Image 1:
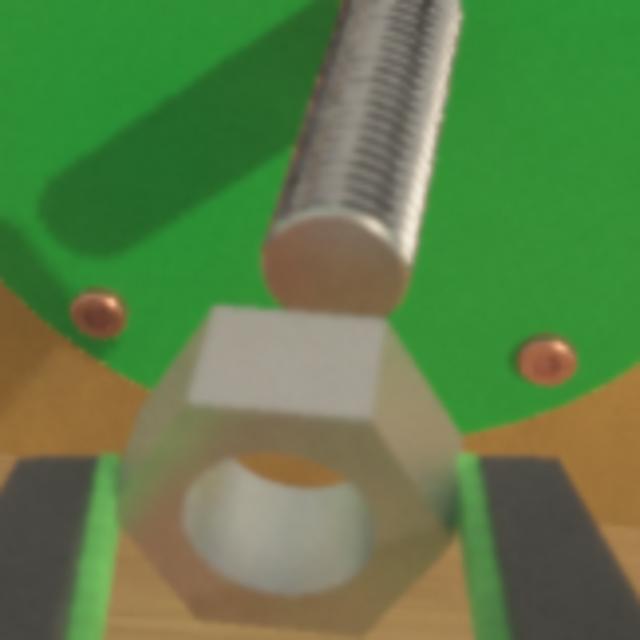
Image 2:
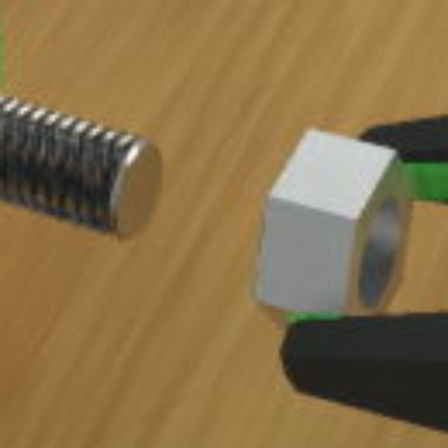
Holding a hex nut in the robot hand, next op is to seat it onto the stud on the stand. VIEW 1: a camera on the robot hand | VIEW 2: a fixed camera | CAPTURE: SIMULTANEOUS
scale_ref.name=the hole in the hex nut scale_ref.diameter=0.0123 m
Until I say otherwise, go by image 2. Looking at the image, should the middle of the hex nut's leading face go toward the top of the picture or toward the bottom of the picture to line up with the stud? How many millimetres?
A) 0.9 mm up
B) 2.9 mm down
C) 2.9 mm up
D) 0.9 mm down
D

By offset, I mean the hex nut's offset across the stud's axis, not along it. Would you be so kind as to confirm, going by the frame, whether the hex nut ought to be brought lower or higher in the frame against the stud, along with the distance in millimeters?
Lower, 0.9 mm

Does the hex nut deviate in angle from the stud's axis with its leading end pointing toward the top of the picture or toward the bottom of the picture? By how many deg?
1 degree down
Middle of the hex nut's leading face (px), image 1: x=299, y=422
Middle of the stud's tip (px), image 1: x=333, y=273
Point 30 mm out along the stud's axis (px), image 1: x=262, y=546
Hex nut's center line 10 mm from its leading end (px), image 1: x=279, y=524
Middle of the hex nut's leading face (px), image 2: x=291, y=228
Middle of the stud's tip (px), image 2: x=140, y=190
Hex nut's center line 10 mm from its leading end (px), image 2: x=378, y=252
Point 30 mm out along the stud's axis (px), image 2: x=386, y=266
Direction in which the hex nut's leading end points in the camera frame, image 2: [-0.88, -0.15, 0.44]
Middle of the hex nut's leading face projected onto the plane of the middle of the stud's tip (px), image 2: x=141, y=182
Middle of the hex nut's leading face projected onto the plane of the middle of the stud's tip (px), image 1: x=340, y=265
